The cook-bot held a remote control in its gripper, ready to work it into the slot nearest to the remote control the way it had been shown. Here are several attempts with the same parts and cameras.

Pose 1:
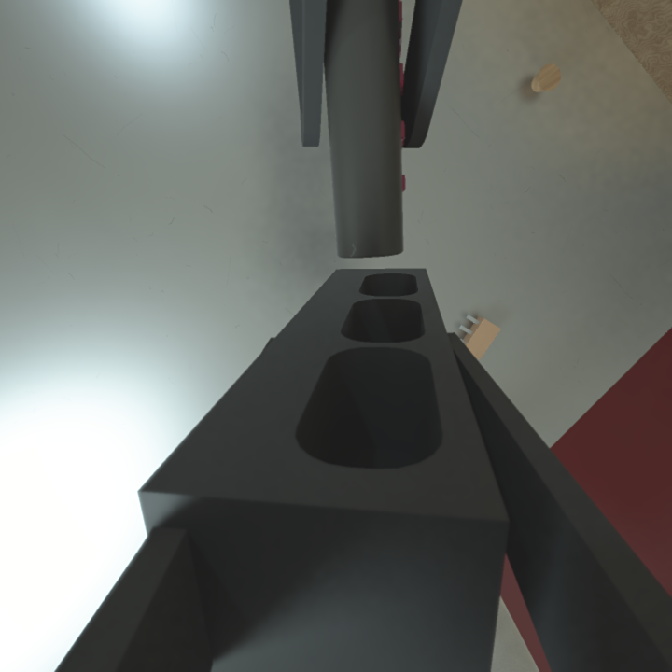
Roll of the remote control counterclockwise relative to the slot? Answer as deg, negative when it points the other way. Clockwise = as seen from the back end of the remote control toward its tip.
0.9
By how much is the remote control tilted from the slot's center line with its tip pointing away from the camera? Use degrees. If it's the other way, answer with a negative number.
-0.5

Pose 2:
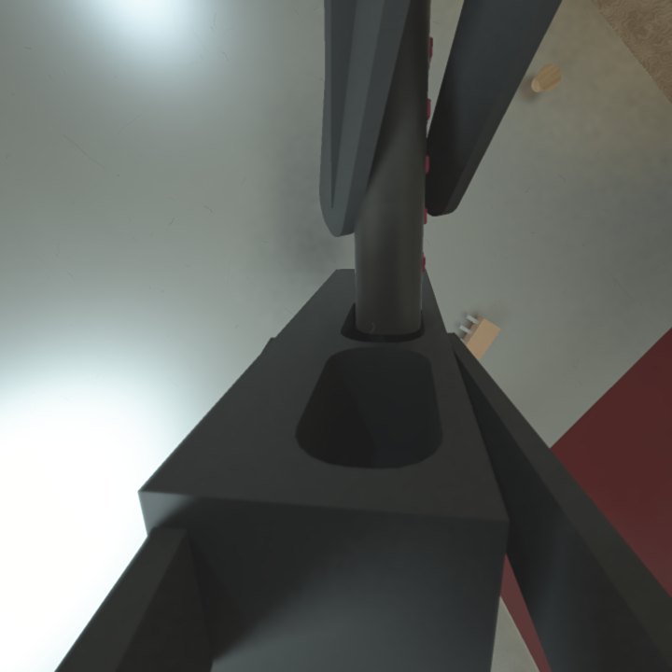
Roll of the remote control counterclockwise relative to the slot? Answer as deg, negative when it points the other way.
0.0
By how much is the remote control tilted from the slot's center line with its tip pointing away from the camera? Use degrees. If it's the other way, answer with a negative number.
0.3

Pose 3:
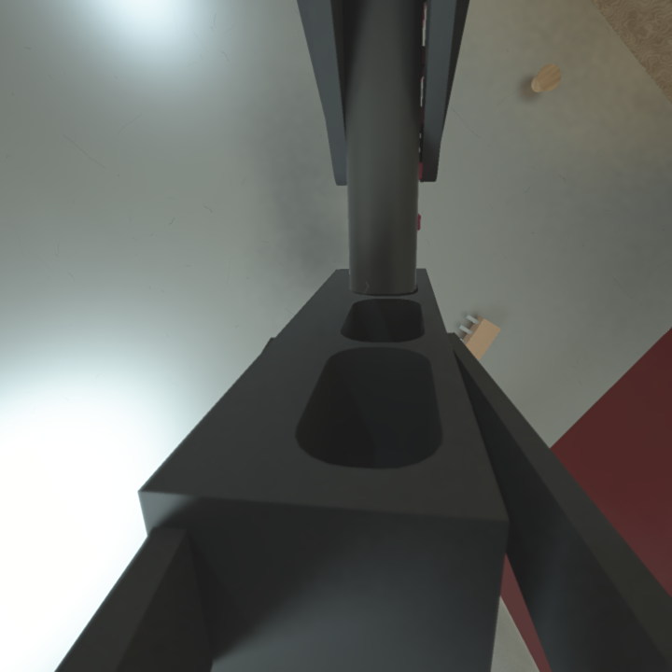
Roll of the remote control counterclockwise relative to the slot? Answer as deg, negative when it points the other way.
0.0
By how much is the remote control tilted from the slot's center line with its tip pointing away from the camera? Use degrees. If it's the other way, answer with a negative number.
0.0

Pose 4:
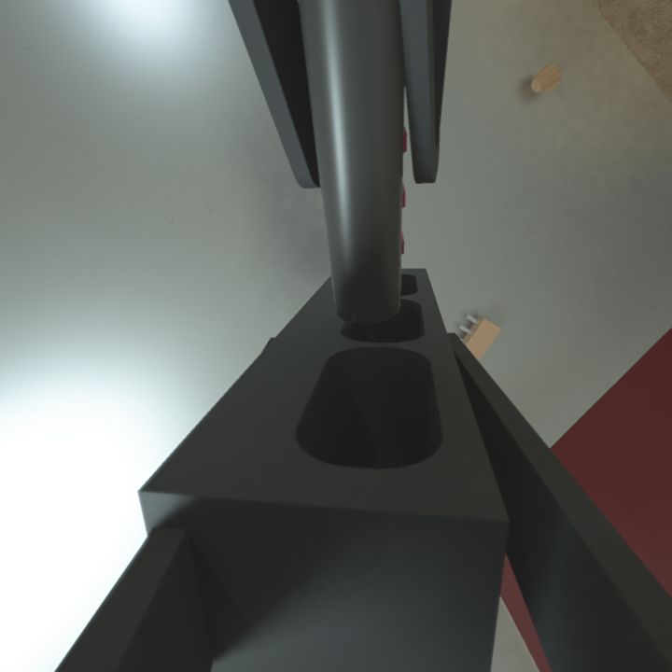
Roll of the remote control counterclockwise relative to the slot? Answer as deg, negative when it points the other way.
5.1
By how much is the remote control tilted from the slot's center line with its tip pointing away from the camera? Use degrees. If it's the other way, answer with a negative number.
24.3

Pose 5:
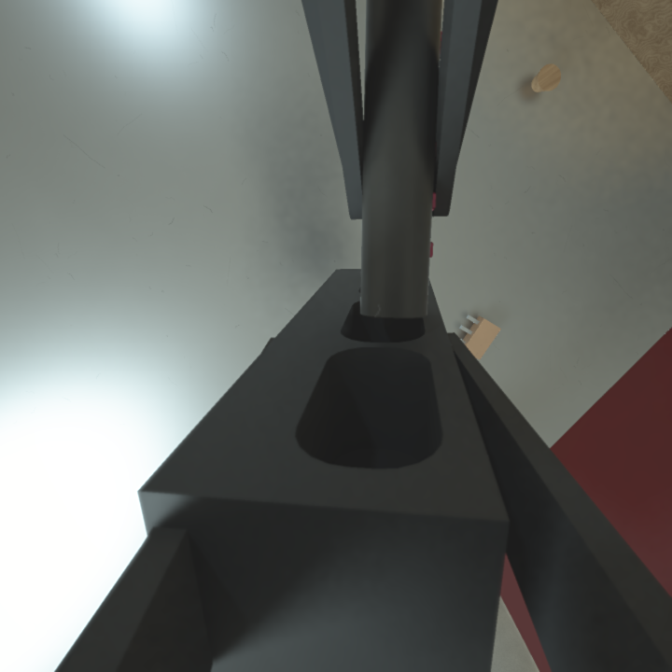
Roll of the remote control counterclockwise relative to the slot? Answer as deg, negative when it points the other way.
0.0
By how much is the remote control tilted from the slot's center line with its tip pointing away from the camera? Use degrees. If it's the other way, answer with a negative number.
-8.1

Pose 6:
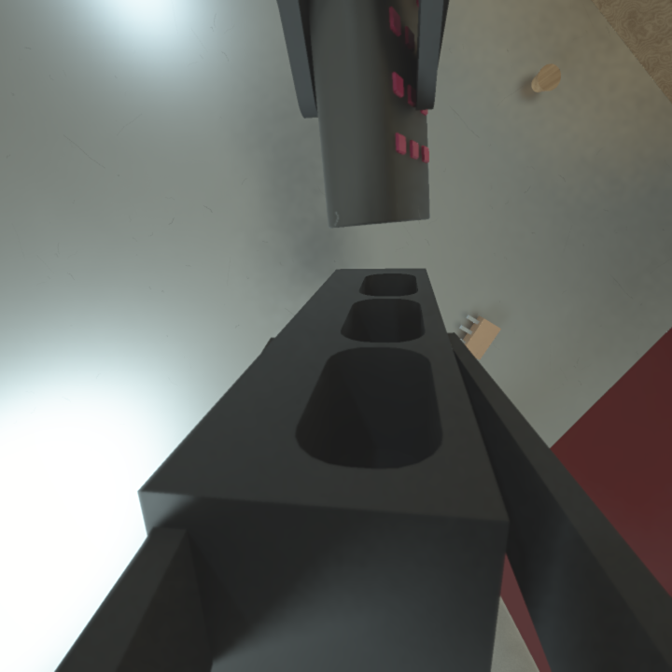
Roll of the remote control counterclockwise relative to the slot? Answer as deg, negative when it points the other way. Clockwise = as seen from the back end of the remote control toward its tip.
-18.0
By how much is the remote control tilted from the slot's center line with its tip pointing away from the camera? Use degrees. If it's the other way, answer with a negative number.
-3.5

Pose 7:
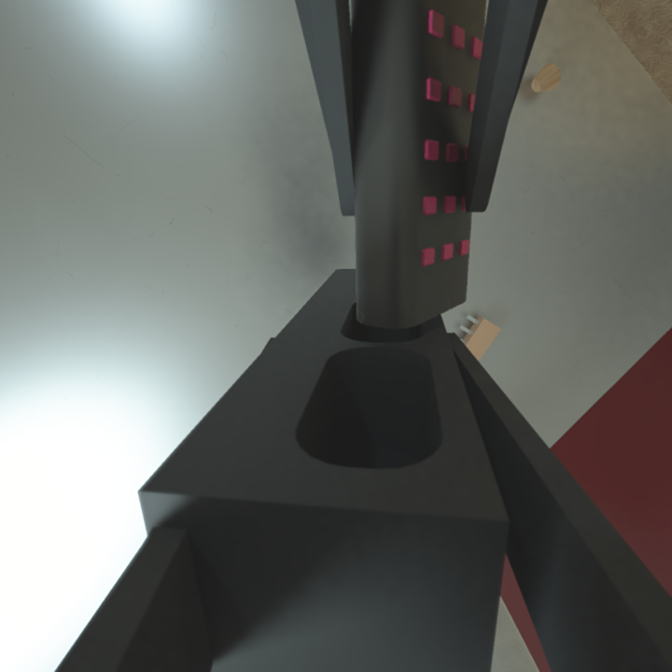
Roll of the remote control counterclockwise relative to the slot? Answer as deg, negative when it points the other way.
-31.6
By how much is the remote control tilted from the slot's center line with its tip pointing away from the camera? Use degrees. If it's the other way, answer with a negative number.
0.0

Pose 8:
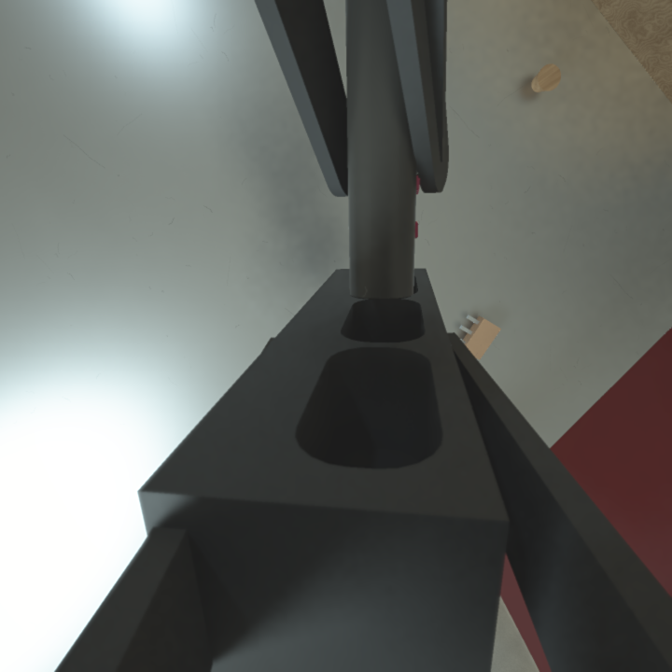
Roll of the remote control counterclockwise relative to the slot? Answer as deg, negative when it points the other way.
-1.5
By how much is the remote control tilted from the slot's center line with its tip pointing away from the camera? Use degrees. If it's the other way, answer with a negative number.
-2.2
